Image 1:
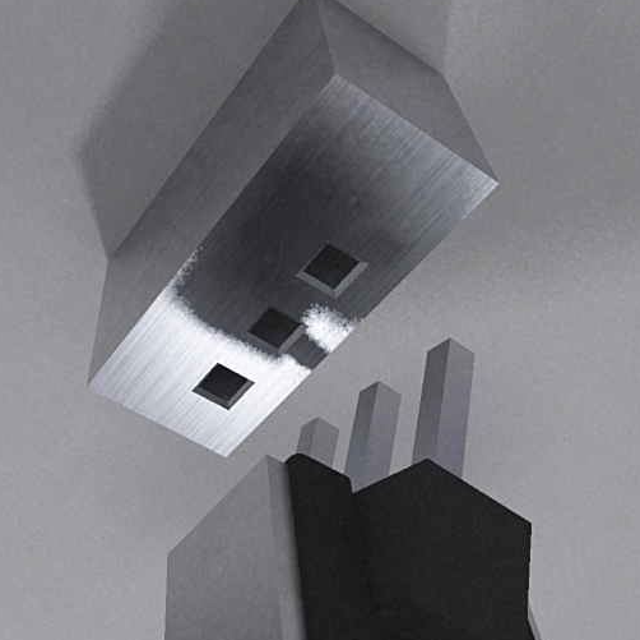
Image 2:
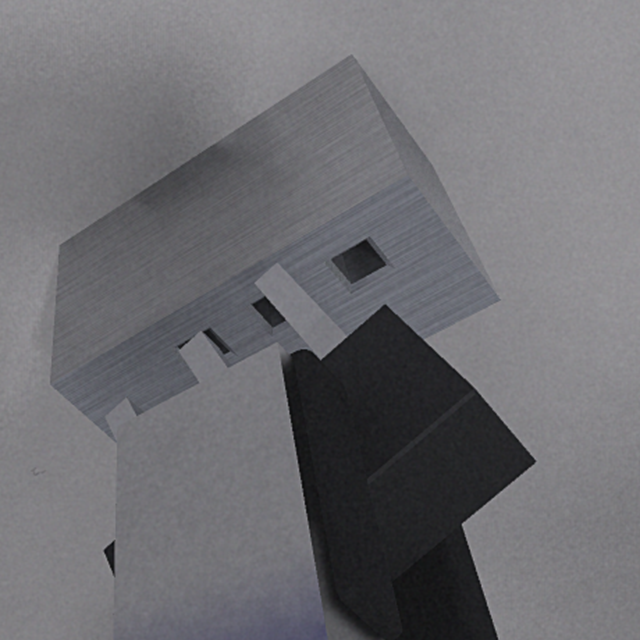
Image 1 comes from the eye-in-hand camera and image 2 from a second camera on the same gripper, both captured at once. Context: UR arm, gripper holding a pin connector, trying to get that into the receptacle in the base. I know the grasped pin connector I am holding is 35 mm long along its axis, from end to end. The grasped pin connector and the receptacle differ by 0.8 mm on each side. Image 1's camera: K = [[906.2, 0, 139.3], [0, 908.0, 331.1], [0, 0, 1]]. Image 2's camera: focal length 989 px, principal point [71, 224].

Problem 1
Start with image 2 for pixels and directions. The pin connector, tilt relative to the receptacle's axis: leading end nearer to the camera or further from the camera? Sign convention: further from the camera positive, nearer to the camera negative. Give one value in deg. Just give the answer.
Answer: +4
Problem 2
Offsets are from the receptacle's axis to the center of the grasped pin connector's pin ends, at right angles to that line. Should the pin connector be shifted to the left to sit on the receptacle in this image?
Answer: No
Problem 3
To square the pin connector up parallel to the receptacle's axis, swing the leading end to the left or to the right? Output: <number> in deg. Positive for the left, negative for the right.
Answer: -19
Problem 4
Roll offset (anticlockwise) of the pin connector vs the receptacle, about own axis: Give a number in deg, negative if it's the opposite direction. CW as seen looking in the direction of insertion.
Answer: 0
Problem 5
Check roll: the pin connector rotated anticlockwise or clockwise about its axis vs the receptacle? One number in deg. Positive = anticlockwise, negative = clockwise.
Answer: 0
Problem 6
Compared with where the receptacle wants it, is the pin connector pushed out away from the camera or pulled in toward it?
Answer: Pulled in
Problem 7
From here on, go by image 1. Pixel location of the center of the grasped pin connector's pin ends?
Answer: [380, 393]
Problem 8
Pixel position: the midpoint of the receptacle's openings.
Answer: [274, 331]
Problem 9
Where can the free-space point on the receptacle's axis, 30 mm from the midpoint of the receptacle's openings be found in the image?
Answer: [289, 499]
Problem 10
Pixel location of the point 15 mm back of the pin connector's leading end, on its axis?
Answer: [361, 496]
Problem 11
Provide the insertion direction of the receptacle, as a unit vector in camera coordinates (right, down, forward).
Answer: [0.07, -0.61, 0.79]
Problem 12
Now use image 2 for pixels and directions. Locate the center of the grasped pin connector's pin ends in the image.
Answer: [198, 348]
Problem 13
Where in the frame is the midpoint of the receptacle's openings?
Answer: [279, 310]
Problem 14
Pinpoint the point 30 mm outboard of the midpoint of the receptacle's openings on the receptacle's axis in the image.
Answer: [319, 493]
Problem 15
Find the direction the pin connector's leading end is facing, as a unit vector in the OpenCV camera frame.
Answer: [-0.27, -0.44, 0.86]
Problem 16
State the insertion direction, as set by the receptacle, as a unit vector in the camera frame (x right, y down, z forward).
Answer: [0.03, -0.58, 0.82]
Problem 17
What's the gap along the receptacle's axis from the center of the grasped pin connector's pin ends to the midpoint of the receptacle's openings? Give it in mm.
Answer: 12 mm
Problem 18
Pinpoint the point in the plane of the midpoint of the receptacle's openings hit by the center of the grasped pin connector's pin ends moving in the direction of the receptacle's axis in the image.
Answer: [191, 286]
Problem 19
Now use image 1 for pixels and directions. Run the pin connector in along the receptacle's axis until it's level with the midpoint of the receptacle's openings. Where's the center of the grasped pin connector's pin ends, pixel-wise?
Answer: [367, 334]
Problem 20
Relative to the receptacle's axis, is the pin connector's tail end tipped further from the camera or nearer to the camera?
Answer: further
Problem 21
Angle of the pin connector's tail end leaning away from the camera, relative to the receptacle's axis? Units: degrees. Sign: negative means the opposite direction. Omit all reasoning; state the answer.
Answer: +10
